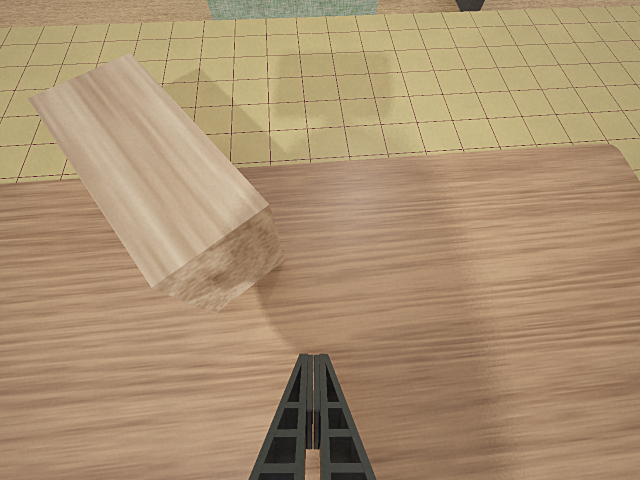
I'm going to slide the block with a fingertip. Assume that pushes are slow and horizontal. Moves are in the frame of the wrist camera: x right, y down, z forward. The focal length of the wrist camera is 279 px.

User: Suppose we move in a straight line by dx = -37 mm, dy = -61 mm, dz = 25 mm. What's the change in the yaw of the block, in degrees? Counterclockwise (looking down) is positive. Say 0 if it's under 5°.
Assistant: 10

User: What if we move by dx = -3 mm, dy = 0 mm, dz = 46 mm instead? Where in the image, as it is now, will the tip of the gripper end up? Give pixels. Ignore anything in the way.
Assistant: (310, 326)

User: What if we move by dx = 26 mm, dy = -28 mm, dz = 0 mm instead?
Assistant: (397, 281)

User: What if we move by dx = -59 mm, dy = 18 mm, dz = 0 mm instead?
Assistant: (127, 430)
